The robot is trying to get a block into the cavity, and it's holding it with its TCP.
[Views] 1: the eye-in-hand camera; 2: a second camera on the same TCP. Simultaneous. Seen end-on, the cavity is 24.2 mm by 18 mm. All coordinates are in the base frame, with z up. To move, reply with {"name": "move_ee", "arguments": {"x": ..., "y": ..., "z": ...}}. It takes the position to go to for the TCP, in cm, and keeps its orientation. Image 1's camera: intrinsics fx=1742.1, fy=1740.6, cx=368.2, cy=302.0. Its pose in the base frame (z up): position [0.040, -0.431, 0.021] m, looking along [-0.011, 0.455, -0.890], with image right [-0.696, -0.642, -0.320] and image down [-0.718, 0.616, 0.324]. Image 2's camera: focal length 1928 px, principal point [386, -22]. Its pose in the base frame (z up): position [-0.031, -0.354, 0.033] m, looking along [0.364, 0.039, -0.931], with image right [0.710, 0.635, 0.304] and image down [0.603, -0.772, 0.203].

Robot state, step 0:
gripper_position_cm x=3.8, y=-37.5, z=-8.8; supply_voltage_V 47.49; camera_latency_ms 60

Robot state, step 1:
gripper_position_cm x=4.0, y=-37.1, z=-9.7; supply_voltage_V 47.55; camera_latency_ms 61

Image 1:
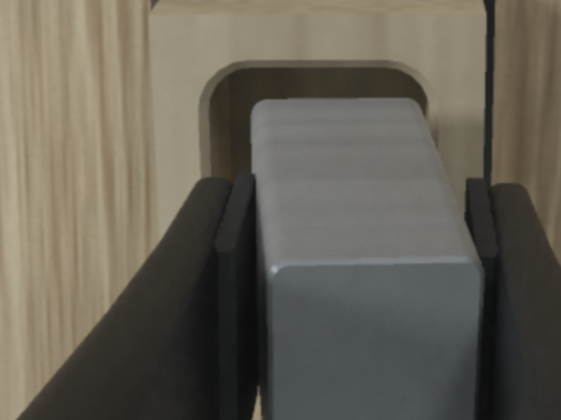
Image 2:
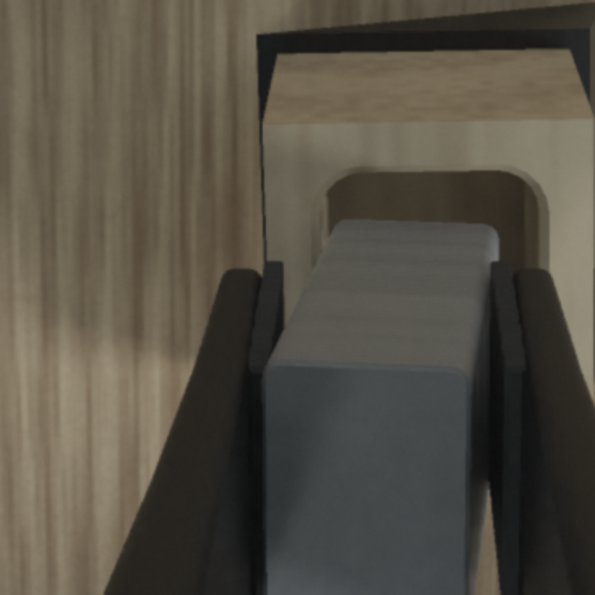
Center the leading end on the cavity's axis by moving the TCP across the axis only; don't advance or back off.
{"name": "move_ee", "arguments": {"x": 4.0, "y": -36.9, "z": -9.7}}
